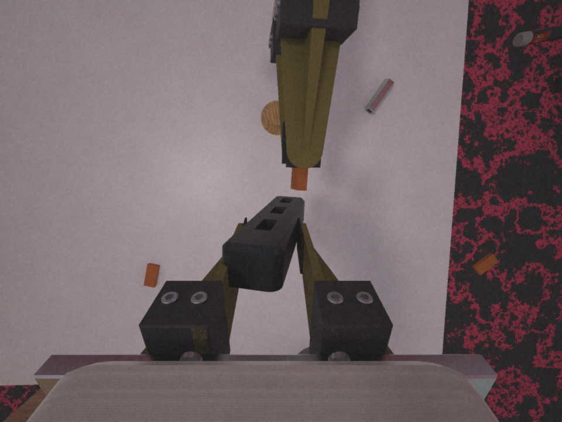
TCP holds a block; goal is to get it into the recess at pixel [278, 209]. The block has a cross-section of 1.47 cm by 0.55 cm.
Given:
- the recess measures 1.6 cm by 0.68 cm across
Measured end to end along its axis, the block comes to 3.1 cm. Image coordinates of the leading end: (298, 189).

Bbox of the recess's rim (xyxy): [269, 206, 286, 213]
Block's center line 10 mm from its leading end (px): (299, 171)
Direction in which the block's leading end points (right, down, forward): [-0.06, 0.99, 0.14]
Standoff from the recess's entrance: 10.5 mm
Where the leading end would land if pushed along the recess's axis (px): (297, 207)
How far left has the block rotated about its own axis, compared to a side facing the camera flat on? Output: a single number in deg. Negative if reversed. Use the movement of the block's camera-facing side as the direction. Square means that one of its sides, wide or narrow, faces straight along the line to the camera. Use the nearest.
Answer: -15
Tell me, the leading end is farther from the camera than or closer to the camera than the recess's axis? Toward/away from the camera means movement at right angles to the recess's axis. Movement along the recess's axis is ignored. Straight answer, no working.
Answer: Farther
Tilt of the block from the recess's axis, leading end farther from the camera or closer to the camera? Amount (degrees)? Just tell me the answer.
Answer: Closer, 6°
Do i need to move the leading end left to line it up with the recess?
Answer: Yes
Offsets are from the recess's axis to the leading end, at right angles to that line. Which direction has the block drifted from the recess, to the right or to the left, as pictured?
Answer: It has drifted to the right.
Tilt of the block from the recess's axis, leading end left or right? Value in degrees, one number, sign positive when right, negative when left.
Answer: -1
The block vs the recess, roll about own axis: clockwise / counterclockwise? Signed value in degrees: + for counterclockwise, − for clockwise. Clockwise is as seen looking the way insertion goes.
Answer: 21
